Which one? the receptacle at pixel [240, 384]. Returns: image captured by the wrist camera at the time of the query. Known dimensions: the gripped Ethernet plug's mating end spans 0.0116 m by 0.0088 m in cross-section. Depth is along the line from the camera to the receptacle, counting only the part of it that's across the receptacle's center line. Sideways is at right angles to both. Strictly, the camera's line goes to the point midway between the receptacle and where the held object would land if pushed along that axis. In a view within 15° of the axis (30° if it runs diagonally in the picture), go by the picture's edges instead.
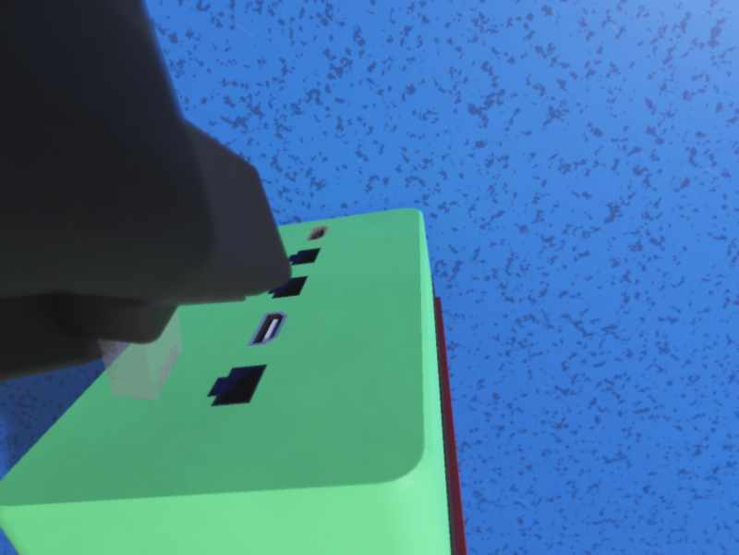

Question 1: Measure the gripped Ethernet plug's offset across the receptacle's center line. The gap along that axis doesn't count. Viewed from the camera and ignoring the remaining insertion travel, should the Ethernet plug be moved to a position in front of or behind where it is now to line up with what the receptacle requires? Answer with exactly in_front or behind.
behind
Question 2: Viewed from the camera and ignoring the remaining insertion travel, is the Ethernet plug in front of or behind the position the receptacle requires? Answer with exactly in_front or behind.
in_front
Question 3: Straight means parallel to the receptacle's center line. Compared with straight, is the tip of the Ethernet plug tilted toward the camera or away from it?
The tip is tilted 18° away from the camera.
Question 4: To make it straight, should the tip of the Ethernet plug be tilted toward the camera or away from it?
The tip should be tilted 18° toward the camera.
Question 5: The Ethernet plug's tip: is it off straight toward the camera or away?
Away, by 18°.
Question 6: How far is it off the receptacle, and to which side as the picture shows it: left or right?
14 mm to the left
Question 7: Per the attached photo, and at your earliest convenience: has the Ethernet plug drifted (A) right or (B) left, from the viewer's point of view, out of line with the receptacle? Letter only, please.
B
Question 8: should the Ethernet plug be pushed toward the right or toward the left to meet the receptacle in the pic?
toward the right
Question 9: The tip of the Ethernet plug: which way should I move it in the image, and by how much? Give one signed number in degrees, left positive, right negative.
-9°
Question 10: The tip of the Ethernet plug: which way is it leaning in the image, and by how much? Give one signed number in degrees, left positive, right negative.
9°
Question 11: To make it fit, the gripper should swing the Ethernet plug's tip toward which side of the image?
Right
